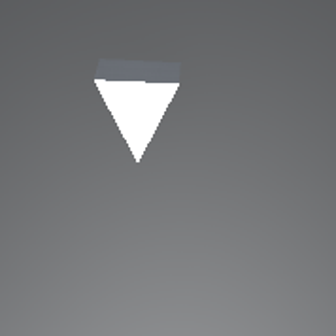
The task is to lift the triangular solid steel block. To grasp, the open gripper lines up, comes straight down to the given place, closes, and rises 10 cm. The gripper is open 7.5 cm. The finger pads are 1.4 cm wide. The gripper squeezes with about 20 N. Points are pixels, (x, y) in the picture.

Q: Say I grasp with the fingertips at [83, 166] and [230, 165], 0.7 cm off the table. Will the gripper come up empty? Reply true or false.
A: true
